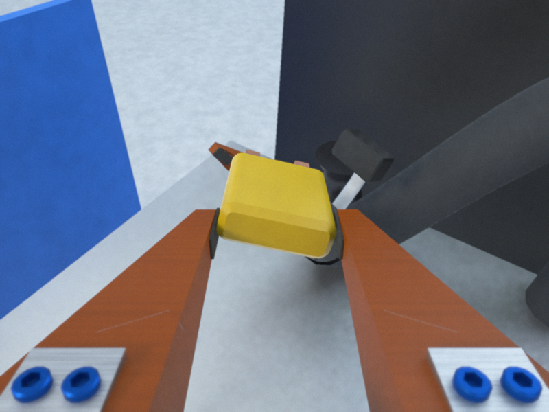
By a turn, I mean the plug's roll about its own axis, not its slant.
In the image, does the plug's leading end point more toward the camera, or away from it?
away
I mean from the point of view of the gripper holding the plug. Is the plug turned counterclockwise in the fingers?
no
